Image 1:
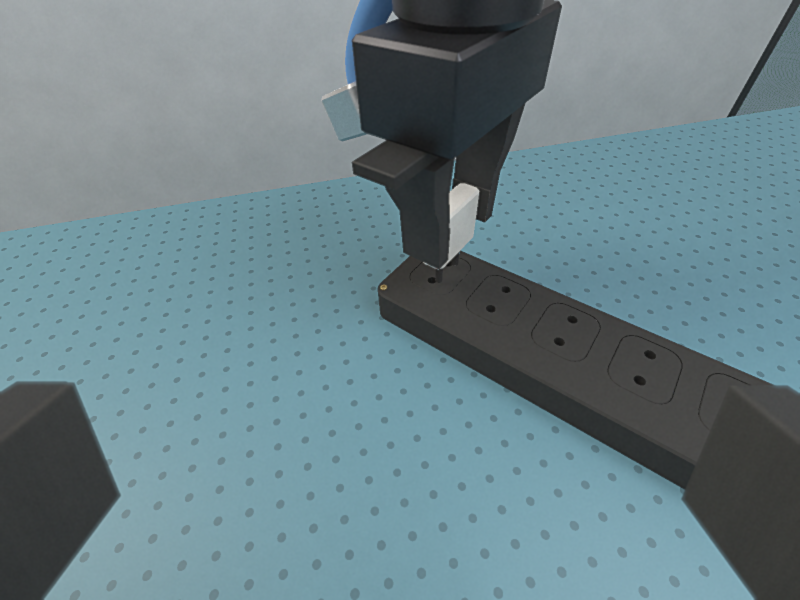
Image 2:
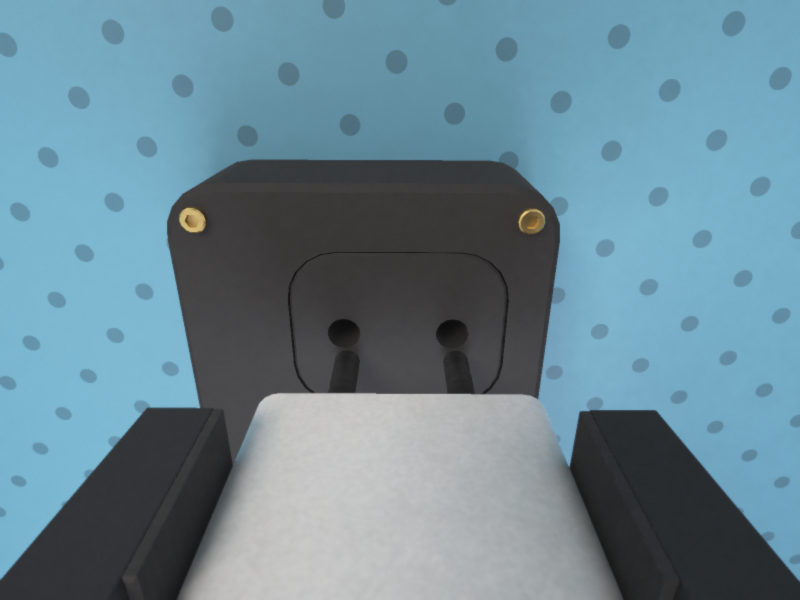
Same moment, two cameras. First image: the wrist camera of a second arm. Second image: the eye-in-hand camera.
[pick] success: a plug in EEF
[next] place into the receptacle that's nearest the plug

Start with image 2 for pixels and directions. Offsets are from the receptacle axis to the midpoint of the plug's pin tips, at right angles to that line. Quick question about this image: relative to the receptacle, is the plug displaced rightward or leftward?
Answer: It's displaced rightward.
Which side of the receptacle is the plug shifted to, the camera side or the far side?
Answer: The far side, 4.4 mm.
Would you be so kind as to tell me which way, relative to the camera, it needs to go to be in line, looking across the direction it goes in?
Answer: Toward the camera
